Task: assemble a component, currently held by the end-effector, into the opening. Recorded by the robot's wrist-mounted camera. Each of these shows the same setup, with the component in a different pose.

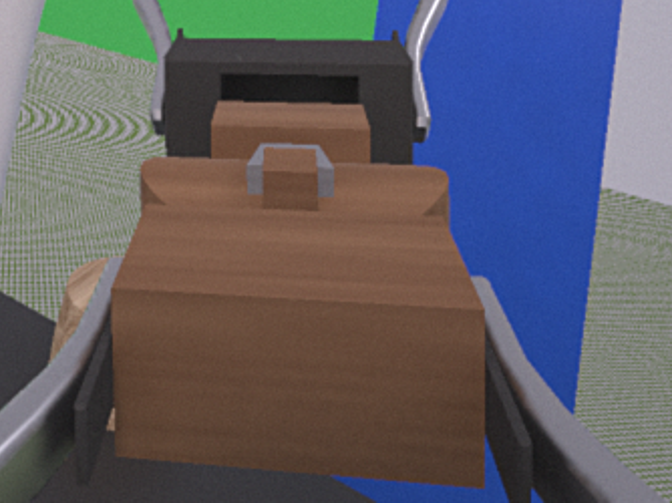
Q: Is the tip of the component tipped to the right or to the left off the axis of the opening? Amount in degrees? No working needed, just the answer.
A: 0°
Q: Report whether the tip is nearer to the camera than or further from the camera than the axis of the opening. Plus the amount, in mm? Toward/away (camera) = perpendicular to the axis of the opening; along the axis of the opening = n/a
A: 0.0 mm
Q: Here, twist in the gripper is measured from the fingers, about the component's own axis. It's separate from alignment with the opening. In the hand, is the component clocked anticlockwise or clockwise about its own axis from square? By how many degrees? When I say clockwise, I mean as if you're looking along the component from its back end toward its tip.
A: 0°
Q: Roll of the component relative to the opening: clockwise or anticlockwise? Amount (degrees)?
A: 0°
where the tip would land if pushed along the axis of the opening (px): (289, 142)

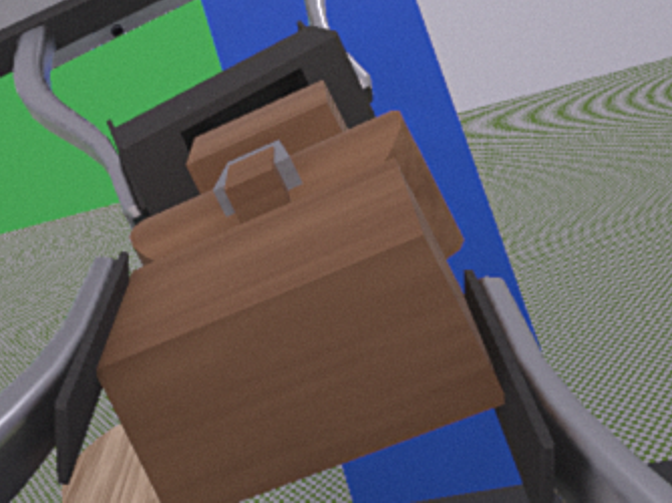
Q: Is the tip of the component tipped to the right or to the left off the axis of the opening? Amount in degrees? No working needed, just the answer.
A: right, 18°
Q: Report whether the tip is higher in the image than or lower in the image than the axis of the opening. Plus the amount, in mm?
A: higher, 2.2 mm
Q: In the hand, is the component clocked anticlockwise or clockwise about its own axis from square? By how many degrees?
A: anticlockwise, 26°
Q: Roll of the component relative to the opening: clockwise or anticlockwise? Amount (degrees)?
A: anticlockwise, 2°
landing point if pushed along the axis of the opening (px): (271, 152)
